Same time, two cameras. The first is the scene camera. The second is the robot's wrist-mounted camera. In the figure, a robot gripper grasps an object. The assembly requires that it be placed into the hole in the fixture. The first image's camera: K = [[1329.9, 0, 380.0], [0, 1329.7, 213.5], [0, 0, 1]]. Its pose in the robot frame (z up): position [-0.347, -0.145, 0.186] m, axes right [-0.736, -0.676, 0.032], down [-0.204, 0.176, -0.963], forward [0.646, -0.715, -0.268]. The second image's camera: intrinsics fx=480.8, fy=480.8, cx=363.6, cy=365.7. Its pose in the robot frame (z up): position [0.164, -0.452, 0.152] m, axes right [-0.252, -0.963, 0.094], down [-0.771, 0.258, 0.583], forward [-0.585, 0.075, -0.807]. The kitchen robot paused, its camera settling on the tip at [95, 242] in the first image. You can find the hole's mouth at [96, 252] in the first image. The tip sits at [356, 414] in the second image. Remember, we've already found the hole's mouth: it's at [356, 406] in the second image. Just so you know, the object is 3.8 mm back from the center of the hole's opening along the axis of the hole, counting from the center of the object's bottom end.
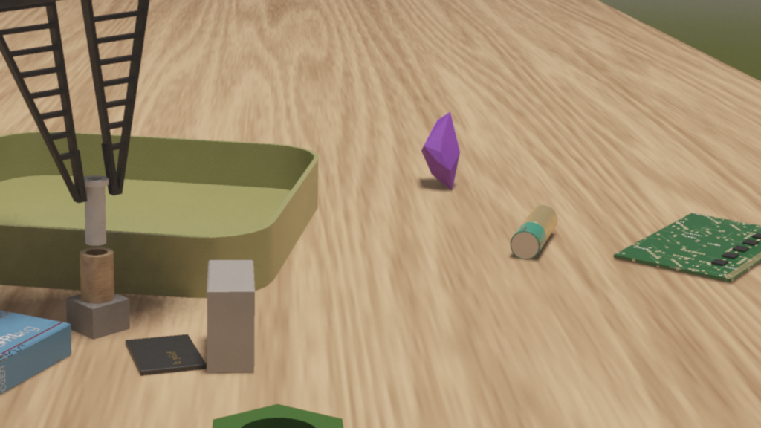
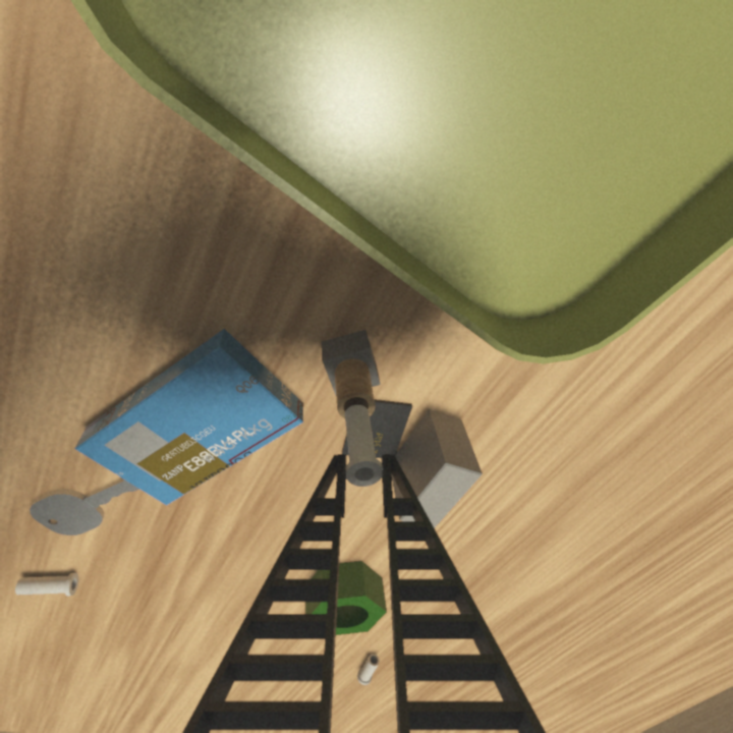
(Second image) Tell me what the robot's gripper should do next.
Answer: It's lined up and straight, so push it straight in.
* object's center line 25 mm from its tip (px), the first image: [94, 179]
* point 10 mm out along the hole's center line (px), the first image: [95, 227]
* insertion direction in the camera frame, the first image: [-0.03, 0.96, 0.27]
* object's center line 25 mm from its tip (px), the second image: [364, 473]
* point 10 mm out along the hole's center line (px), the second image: [358, 427]
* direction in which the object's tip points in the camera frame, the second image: [-0.10, -0.59, 0.80]
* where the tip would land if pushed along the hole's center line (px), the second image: [355, 406]
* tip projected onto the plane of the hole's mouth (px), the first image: [96, 252]
